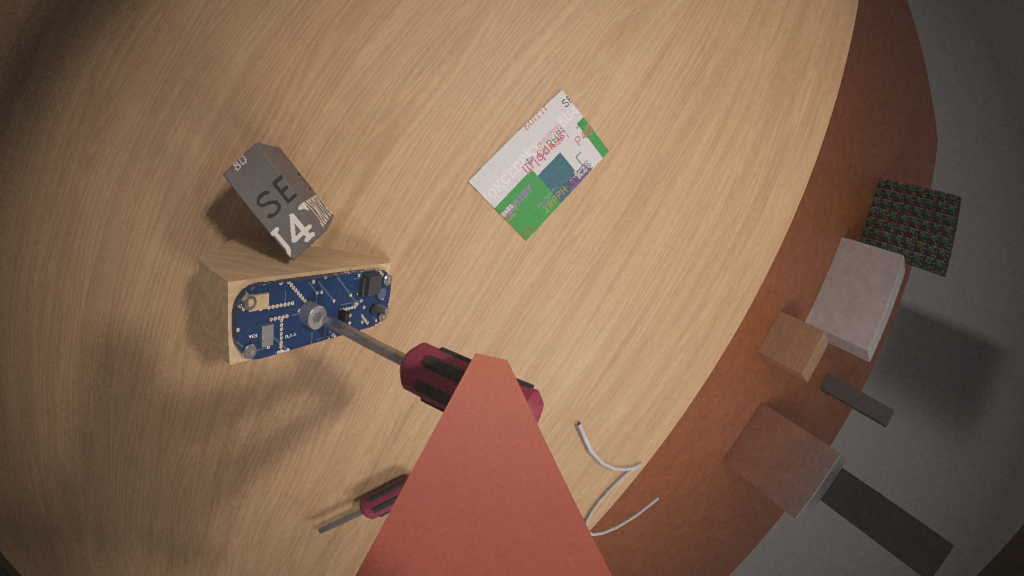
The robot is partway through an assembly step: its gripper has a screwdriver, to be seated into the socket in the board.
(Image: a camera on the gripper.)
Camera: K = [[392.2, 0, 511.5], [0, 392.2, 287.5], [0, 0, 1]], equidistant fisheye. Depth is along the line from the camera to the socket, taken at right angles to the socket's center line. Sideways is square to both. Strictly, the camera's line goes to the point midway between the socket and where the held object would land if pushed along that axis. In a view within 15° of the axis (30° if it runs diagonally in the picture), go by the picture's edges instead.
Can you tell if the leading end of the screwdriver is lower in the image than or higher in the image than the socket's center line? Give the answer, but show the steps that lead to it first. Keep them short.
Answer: Tip at (328, 320), socket at (317, 318)
Gap along the axis ≈ 3.5 mm
Pushed straight in, it lands at (323, 317)
Its miss has a component of 3.0 px up in the image
Scale that way ≈ 2.29 px/mm
Offset = 3.0 / 2.29 = 1.3 mm
So: Higher
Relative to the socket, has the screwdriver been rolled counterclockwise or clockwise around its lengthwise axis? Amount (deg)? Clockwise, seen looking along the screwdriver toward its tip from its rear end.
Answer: Unclear from this view: somewhere between 9 degrees clockwise and 20 degrees counterclockwise. A closer look or another angle would help.
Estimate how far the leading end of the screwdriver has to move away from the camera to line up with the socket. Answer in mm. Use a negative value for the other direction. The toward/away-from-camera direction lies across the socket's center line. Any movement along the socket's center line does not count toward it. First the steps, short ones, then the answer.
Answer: Tip at (328, 320), socket at (317, 318)
Gap along the axis ≈ 3.5 mm
Pushed straight in, it lands at (323, 317)
Its miss has a component of 4.8 px away from the camera
Scale that way ≈ 1.6 px/mm
Offset = 4.8 / 1.6 = 3.0 mm
So: -3.0
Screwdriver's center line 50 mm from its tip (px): (417, 367)
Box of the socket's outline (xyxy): [313, 312, 322, 323]
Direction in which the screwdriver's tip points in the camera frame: [-0.89, -0.29, 0.35]
